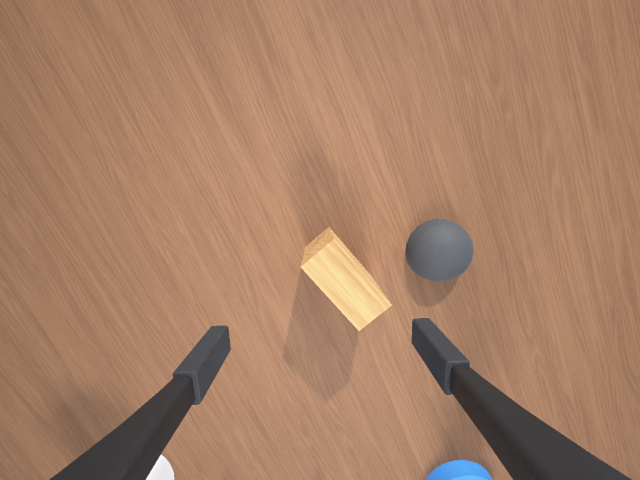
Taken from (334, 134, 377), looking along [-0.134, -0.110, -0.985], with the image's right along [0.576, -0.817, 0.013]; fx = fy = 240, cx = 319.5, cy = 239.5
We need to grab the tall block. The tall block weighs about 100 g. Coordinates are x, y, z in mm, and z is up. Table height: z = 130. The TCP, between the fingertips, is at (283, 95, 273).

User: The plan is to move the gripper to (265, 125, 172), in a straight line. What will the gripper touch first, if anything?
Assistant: The tall block

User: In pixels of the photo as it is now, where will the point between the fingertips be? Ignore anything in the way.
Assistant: (279, 268)
